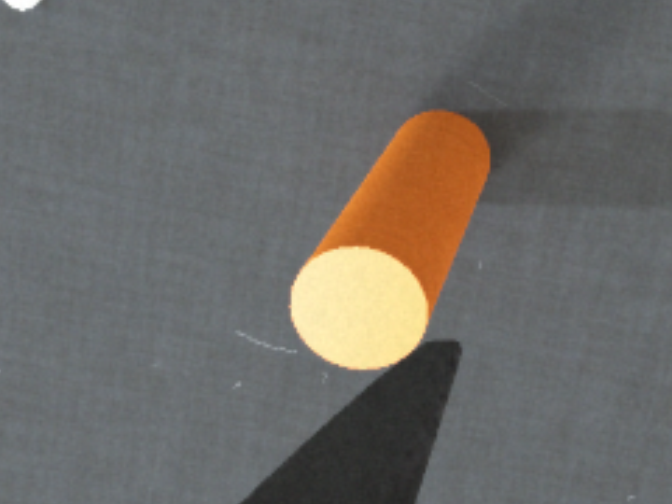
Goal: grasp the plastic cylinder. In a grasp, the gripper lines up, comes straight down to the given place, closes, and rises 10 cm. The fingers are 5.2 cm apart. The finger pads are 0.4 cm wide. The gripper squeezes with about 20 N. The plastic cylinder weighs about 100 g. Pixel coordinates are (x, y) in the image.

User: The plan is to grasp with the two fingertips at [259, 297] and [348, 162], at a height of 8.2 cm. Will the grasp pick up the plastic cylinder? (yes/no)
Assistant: no
